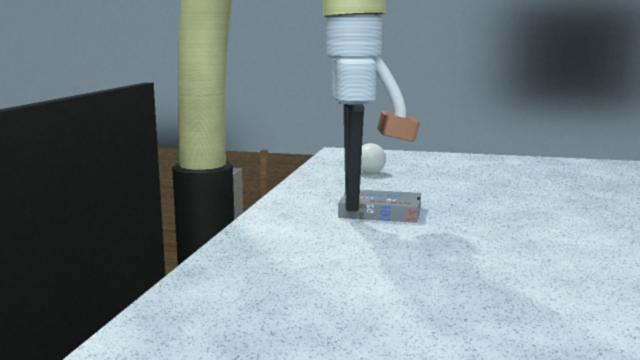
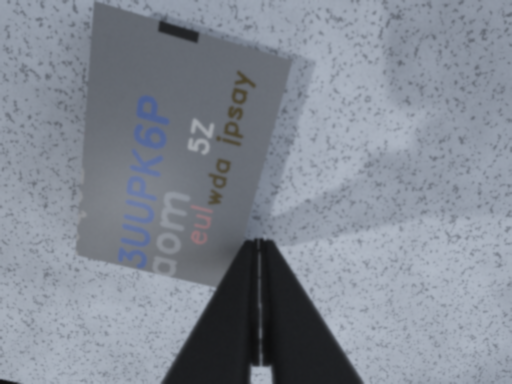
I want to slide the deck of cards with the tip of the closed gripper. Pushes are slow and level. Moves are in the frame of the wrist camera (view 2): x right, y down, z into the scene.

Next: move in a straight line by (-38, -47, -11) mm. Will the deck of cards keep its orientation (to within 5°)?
Yes.

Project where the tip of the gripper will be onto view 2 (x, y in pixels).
(163, 141)
